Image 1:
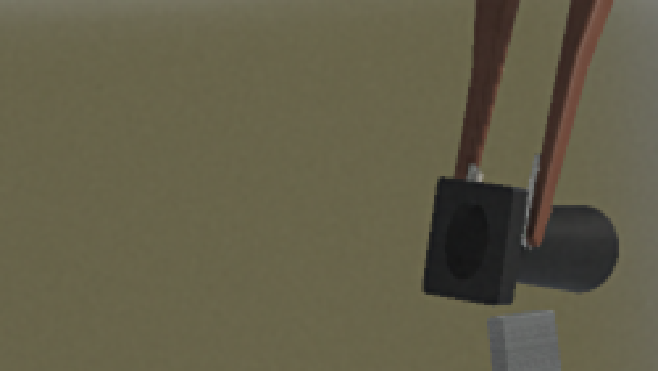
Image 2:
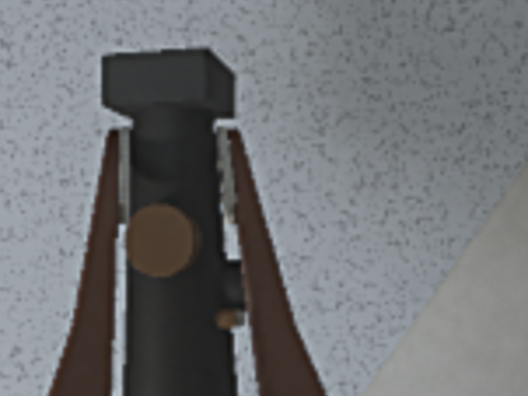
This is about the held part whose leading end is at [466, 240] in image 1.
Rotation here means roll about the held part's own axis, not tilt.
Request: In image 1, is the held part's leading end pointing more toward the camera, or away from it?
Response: toward
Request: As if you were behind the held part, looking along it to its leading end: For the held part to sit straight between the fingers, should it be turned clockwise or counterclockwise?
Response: clockwise
